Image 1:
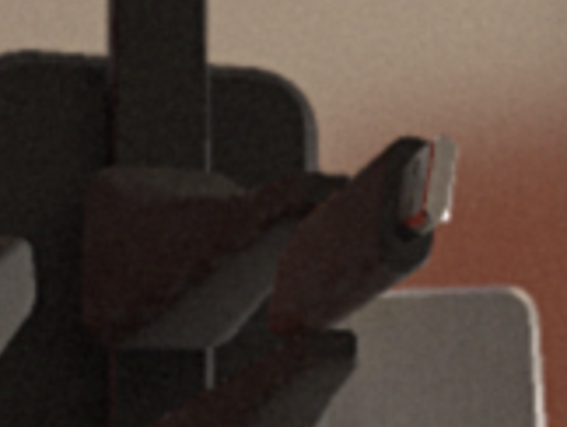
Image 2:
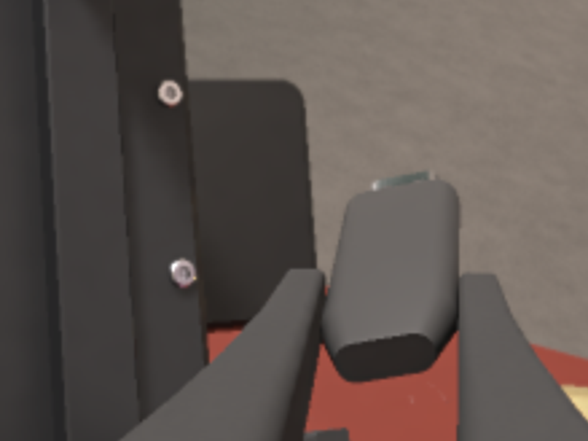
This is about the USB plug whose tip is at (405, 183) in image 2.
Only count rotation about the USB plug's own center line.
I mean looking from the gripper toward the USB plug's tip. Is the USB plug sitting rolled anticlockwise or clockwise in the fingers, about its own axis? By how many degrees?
anticlockwise, 12°
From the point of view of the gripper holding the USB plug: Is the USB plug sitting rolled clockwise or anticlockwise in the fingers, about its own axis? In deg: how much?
anticlockwise, 12°
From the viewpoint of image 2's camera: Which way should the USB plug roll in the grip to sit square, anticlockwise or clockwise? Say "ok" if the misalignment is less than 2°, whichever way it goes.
clockwise
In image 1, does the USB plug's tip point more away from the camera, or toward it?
toward
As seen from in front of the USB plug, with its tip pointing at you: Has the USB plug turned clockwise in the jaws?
yes
